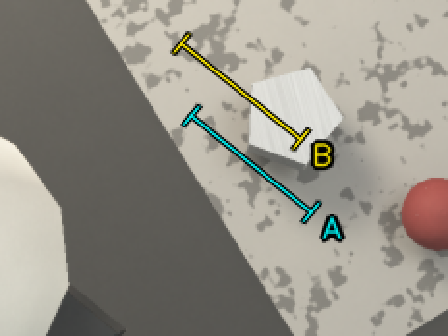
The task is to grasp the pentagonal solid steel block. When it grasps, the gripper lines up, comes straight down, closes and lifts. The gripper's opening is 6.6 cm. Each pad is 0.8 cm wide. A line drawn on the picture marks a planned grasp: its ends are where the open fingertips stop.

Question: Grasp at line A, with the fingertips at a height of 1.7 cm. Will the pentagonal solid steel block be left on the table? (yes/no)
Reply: yes
